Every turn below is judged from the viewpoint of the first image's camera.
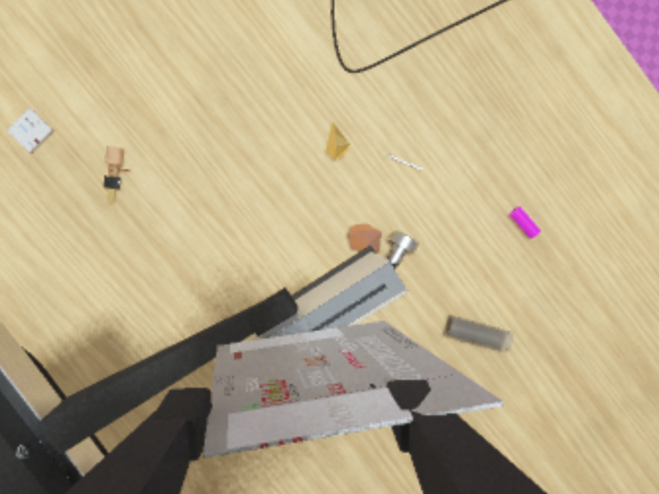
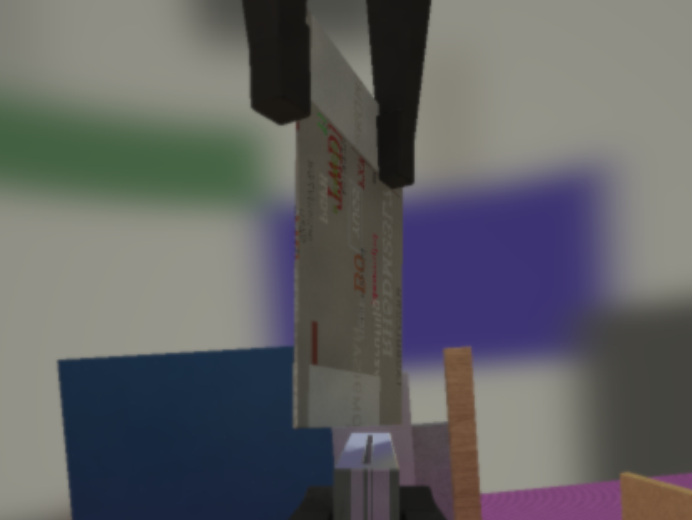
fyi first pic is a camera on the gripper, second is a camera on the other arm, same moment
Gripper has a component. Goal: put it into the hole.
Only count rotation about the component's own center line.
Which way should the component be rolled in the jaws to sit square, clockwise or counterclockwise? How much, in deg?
Clockwise, 5 degrees
